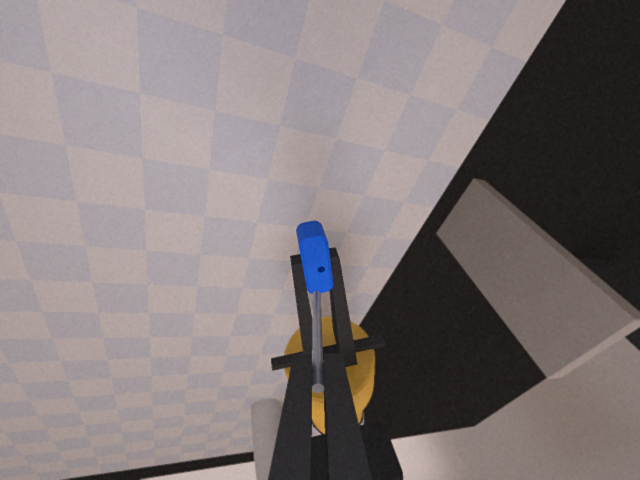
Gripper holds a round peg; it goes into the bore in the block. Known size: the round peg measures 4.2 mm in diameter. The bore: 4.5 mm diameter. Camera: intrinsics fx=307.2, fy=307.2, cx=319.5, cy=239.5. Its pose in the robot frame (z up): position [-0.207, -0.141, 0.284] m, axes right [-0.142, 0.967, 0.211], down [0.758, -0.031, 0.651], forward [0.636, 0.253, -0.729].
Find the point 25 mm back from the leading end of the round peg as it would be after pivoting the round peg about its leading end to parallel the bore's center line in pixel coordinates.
[325, 330]

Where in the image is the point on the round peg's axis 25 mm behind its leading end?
[317, 322]

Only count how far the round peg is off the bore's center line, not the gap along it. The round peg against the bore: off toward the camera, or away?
toward the camera

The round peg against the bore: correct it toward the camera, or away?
away

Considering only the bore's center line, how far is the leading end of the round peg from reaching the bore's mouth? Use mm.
22 mm

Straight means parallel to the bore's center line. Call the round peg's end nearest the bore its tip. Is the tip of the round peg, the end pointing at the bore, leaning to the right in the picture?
Yes

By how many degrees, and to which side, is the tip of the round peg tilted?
6° to the right

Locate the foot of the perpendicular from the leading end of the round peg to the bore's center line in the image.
[328, 294]

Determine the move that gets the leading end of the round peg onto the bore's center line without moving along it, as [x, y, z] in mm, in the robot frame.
[0.0, 6.2, 0.4]

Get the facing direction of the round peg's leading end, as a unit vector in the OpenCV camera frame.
[-0.02, -0.35, 0.94]

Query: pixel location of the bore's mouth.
[321, 269]

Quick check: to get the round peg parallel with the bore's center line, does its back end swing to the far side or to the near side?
Far side

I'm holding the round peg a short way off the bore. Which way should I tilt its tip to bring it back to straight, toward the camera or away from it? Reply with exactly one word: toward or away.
toward

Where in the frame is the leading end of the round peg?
[316, 294]

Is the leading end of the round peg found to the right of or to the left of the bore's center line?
Left

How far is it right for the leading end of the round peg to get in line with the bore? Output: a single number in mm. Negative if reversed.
6

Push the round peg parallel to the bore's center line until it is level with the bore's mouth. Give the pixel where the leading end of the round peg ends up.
[311, 269]

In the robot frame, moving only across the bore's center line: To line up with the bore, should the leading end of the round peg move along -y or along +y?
+y

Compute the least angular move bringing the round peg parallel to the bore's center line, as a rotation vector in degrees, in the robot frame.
[-9, 10, -1]

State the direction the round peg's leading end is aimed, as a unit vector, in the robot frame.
[0.33, 0.23, -0.91]
